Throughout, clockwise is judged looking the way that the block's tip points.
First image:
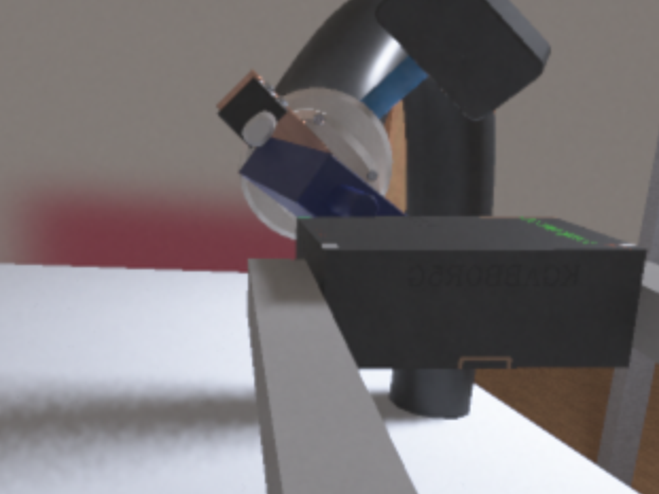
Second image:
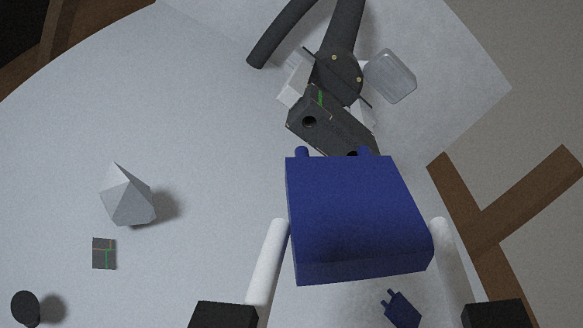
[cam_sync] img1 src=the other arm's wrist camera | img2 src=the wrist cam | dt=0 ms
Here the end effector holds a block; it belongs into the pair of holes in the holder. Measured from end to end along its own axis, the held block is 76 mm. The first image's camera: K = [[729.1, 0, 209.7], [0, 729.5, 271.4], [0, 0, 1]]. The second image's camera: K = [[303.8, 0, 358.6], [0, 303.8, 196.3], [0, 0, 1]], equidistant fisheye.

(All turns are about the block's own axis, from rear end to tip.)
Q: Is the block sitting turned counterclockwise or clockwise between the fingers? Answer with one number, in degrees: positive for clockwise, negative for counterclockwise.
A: +9.5
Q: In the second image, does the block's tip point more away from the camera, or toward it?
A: away
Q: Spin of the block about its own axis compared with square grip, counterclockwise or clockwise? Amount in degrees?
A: clockwise, 9.5°
